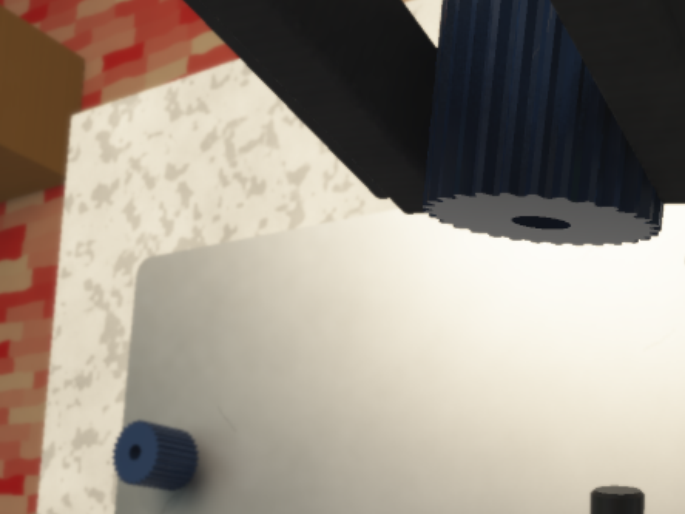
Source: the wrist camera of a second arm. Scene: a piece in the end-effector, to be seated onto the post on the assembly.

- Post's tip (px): [617, 489]
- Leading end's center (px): [541, 222]
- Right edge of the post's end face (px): [641, 490]
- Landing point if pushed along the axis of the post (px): [538, 481]
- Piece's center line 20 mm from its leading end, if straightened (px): [543, 38]
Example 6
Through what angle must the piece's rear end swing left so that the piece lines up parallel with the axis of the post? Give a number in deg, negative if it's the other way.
+5
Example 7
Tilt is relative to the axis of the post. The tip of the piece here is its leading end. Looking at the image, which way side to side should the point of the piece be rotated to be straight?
Right
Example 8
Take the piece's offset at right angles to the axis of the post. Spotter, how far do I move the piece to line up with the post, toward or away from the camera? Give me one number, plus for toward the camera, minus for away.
+4 mm
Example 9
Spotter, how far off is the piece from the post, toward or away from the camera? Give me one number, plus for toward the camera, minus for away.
-4 mm
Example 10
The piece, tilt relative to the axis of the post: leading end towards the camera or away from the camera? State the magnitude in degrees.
Towards, 5 deg
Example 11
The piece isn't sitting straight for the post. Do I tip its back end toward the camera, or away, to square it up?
Toward
